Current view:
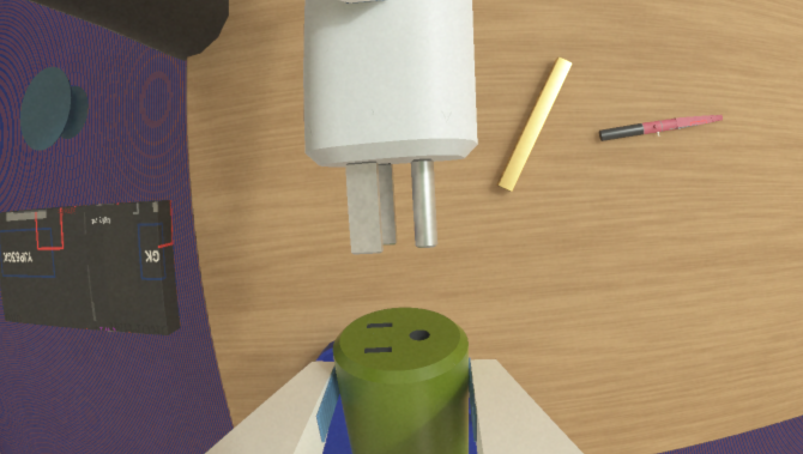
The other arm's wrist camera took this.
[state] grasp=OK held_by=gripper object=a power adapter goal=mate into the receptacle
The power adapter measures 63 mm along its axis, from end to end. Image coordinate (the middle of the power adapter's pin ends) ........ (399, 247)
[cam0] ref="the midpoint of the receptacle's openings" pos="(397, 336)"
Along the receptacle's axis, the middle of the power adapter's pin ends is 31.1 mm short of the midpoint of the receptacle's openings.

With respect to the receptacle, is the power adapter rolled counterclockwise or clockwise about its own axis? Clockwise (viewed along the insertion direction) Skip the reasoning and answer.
clockwise

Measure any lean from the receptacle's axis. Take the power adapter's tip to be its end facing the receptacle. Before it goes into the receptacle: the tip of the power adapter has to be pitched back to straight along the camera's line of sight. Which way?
Away from the lens

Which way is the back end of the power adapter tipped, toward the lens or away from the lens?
Away from the lens

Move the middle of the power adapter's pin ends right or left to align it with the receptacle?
left

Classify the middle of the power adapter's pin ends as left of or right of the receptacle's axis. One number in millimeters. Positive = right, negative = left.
+1.6

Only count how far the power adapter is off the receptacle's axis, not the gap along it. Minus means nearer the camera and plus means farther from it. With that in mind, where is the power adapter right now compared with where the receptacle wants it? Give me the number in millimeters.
-15.8 mm

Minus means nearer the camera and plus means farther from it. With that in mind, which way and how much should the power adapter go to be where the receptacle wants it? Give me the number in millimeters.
+15.8 mm

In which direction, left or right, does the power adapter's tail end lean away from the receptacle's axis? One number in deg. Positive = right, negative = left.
-1
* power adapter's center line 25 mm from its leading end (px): (392, 128)
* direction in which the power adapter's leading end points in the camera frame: [0.04, 0.98, 0.19]
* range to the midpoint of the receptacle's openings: 12.8 cm
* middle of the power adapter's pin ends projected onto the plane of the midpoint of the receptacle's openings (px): (406, 369)
